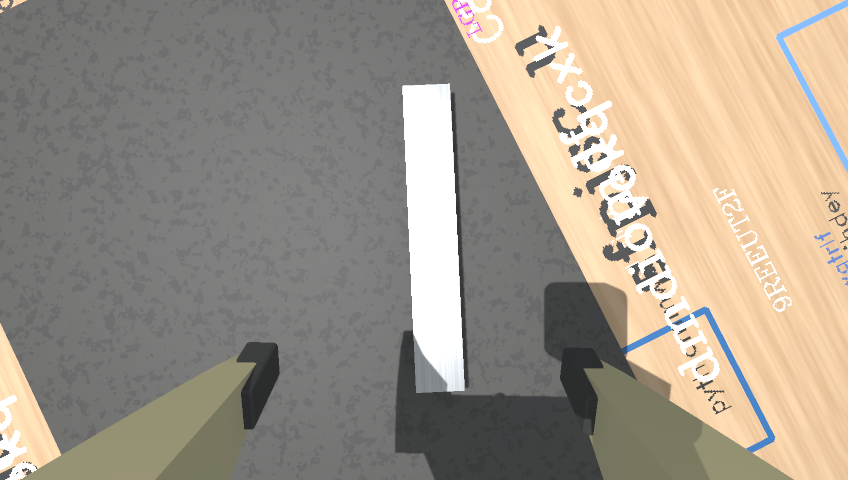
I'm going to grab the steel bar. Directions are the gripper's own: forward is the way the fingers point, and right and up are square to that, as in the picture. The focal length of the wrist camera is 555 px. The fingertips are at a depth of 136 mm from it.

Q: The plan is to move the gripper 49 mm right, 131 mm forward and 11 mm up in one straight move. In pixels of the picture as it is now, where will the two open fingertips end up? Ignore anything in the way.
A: (454, 197) and (603, 199)

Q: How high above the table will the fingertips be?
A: 34 mm

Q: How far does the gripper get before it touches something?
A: All the way

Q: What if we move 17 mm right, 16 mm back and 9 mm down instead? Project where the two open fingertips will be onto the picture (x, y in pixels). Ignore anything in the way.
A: (339, 432) and (650, 437)

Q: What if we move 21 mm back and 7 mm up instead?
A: (250, 379) and (588, 385)

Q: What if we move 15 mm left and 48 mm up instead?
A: (197, 162) and (512, 167)

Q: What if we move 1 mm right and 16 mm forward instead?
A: (299, 330) and (552, 334)
